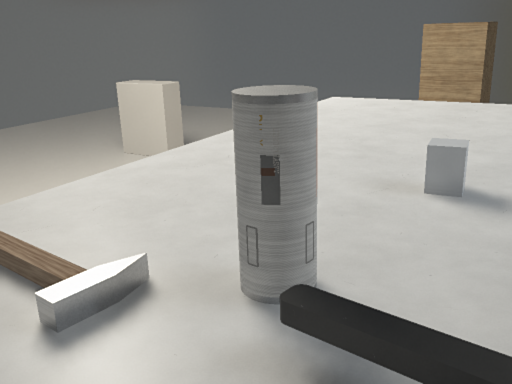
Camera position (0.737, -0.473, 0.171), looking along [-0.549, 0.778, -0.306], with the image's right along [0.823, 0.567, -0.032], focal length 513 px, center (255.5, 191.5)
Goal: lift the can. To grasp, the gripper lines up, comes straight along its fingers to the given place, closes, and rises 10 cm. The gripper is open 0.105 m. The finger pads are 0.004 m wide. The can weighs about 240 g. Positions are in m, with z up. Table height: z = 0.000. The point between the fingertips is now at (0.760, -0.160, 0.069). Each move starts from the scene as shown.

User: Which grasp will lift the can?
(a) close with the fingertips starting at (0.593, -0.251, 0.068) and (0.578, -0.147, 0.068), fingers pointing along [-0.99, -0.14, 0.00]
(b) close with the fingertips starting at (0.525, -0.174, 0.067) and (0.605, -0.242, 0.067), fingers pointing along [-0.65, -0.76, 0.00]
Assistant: (b)

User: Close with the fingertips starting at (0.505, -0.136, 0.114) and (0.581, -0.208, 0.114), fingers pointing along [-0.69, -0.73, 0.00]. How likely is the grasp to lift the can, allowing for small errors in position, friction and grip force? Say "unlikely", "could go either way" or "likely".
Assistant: unlikely

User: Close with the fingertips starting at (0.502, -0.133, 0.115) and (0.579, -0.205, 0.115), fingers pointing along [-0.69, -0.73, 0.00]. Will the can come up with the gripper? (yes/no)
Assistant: no

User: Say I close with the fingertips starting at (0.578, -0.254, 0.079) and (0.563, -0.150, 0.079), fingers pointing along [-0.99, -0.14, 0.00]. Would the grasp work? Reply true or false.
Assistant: true

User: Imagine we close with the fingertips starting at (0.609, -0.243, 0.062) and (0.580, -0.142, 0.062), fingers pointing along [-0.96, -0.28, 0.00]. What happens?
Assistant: The fingers miss it, and close on air.

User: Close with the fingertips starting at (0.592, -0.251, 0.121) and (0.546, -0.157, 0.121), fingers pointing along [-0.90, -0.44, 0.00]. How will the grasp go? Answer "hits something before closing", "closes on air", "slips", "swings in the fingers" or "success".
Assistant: success

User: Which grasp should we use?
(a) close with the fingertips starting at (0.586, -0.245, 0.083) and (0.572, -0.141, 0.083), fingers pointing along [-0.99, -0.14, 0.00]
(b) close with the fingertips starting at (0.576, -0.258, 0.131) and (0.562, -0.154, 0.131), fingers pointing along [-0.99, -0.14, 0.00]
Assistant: (b)

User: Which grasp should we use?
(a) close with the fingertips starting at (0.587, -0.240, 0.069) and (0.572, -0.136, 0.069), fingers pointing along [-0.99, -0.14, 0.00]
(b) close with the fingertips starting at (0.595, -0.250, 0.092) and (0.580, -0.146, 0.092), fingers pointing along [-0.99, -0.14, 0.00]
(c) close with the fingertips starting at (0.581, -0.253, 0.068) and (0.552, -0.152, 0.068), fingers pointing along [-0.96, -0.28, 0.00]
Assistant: (c)
